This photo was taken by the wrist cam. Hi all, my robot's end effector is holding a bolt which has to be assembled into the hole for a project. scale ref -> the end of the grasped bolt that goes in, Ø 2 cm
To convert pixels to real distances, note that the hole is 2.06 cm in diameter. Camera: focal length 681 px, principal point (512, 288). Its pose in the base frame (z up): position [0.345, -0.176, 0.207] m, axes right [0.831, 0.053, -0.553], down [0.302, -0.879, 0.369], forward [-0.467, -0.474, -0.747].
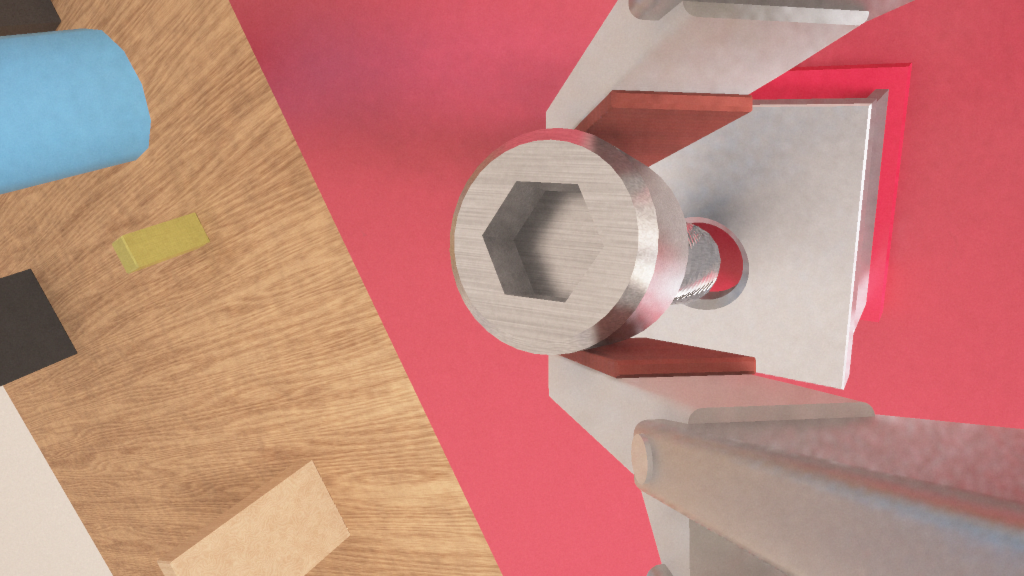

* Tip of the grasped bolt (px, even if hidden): (679, 263)
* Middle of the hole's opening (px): (698, 264)
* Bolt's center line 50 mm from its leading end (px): (615, 252)
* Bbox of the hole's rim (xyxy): [660, 224, 740, 302]
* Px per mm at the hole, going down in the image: 3.7
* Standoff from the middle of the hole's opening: 6.2 mm
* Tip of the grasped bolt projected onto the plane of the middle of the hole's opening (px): (689, 254)
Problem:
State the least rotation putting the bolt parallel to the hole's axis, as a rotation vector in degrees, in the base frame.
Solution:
[24, -3, 0]
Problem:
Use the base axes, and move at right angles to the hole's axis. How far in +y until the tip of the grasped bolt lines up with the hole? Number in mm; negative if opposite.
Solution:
-1.8
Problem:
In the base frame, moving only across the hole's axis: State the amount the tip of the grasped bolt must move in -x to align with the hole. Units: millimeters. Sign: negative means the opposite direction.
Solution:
-2.9
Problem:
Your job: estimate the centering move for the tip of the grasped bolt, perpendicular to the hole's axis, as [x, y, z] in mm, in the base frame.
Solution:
[2.9, -1.8, 0.0]
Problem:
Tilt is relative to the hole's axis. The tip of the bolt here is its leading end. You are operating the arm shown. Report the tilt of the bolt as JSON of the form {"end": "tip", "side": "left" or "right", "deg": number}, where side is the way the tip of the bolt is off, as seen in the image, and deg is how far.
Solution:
{"end": "tip", "side": "left", "deg": 4}
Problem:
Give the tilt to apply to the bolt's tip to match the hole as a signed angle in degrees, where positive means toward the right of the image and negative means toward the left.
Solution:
+4°
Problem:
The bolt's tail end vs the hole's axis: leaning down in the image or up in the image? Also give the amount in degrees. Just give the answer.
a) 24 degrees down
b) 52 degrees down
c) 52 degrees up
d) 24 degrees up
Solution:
d
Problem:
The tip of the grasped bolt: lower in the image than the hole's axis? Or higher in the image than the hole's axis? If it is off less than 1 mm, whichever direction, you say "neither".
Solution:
Higher
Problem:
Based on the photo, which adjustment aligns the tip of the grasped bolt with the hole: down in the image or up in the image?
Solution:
Down
